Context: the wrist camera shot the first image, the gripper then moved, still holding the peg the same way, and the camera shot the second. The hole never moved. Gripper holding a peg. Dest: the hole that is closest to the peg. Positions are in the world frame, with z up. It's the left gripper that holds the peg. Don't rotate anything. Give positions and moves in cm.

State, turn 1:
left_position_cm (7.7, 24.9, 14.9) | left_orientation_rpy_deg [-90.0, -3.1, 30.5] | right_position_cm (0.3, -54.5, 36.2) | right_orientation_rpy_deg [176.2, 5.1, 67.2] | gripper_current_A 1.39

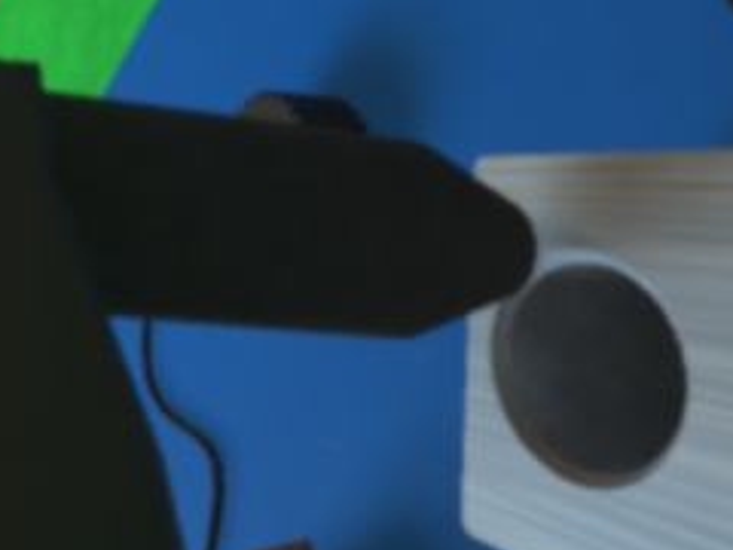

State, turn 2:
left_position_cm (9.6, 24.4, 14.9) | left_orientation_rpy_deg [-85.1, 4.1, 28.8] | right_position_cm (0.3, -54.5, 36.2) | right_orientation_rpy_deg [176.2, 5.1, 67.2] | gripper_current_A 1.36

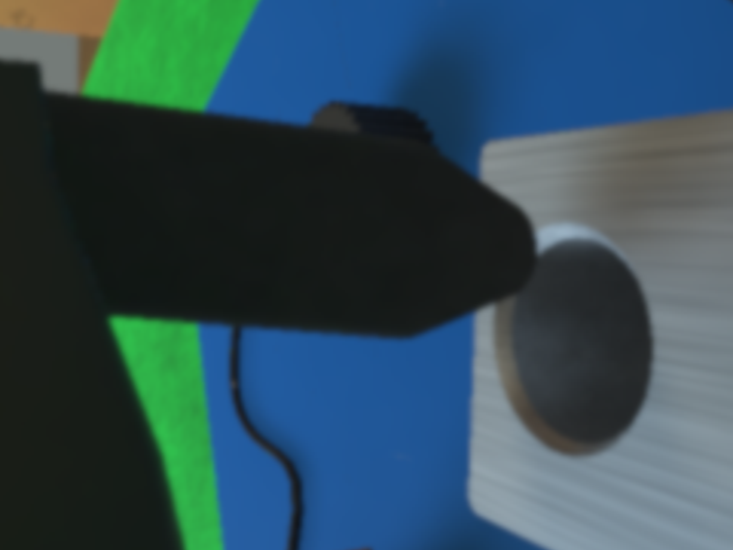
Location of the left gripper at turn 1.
(7.7, 24.9, 14.9)
